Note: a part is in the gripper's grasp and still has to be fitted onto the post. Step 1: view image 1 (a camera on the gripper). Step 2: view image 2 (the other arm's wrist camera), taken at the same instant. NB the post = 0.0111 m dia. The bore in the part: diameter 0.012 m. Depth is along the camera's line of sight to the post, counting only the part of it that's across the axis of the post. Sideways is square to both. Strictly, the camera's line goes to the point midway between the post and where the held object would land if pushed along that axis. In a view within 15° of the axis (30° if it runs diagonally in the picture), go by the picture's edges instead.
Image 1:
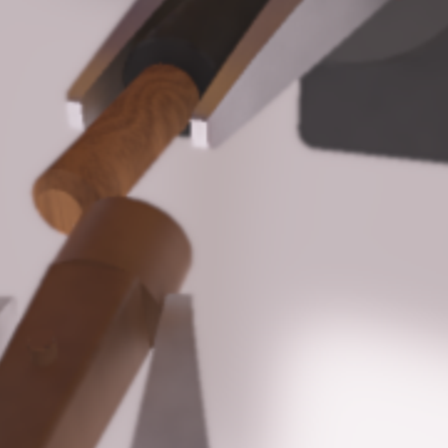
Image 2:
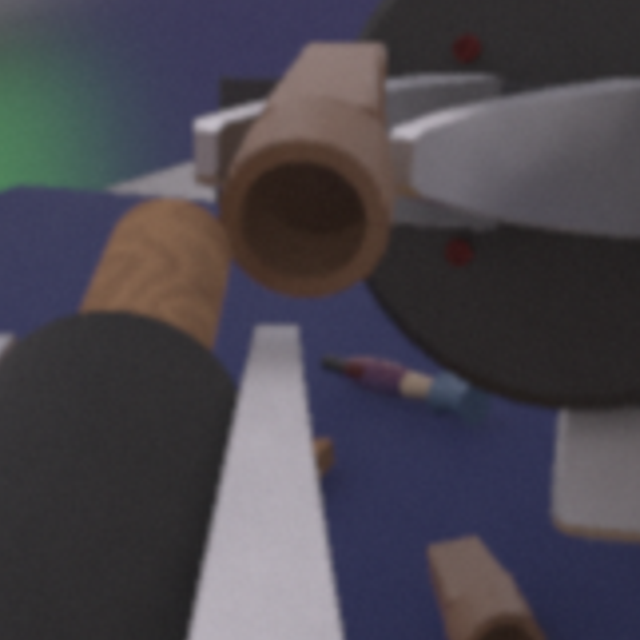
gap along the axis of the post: 2.1 mm
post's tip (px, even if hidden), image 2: x=172, y=248
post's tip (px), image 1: x=60, y=211
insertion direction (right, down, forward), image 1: [0.32, -0.50, 0.81]
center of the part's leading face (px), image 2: x=303, y=220
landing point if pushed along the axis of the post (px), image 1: x=141, y=236
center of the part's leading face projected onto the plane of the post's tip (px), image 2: x=302, y=227
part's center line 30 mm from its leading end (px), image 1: x=44, y=413
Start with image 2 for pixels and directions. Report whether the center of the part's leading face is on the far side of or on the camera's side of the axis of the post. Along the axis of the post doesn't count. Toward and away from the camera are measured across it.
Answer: camera's side
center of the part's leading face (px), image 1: x=135, y=244
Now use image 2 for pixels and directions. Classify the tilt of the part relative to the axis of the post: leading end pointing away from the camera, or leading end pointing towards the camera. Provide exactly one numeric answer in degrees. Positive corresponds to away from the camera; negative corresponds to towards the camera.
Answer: 5
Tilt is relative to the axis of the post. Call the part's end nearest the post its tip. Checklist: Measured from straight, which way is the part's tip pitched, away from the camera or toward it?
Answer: The tip is pitched 5° away from the camera.
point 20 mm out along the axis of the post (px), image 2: x=192, y=184
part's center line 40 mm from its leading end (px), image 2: x=345, y=91
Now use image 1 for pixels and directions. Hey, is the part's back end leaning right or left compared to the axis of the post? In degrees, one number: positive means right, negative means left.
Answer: 6
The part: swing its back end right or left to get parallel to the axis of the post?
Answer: left
